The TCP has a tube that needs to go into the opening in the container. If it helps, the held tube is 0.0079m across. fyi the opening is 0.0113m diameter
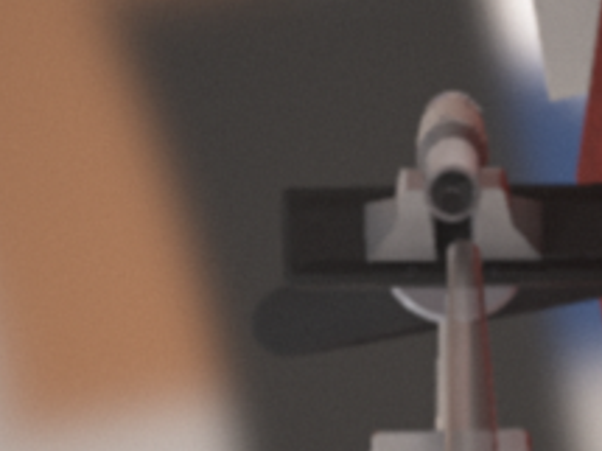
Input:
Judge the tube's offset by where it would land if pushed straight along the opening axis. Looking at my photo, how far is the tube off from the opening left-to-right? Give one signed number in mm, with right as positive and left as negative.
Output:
+2.4 mm
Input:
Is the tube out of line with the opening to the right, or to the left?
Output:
right
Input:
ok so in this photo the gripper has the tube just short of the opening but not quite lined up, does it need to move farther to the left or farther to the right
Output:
farther to the left
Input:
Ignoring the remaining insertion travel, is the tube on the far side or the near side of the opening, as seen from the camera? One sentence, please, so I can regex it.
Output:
It is on the far side.
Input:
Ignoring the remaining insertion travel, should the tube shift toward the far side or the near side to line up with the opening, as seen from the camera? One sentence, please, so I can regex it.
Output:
It should shift toward the near side.
